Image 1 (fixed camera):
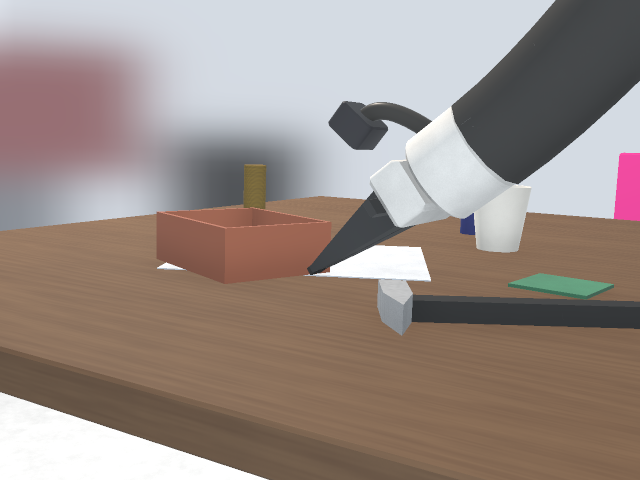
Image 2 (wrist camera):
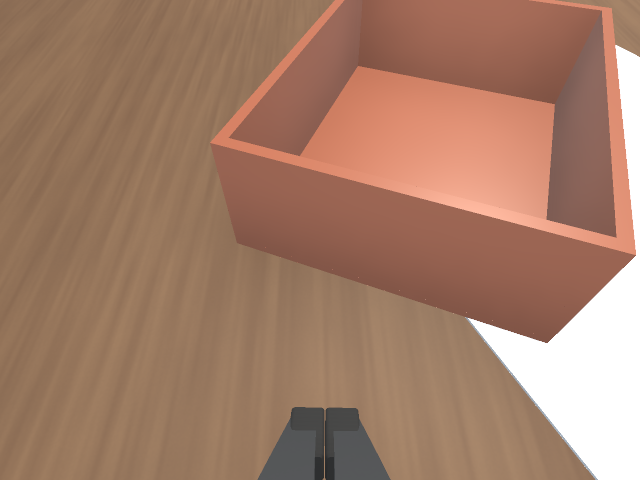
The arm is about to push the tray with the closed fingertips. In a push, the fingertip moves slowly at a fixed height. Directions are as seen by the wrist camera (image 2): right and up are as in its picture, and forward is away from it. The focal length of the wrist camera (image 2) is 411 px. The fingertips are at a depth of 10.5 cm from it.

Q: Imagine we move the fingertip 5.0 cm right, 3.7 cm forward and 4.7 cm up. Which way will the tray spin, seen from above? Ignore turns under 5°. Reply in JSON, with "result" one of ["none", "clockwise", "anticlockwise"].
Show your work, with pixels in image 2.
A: The push goes from (324, 418) to (470, 236).
In image 2, it goes mostly up.
The center of mass is at (430, 133). Projected to the push's height, it's at (429, 137).
The push's line passes right of the center of mass.
Pushing up, right of the center of mass, turns it counterclockwise.
Answer: {"result": "anticlockwise"}
